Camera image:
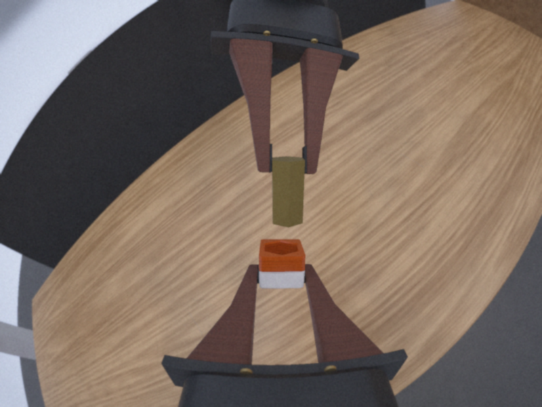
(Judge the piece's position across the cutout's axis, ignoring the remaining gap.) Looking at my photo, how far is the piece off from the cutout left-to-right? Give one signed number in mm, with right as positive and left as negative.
+3.7 mm
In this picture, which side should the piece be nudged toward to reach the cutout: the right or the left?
It should be nudged toward the left.
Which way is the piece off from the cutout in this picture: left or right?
right
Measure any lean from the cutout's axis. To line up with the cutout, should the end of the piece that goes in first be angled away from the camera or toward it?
toward
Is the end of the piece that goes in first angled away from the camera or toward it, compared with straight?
away
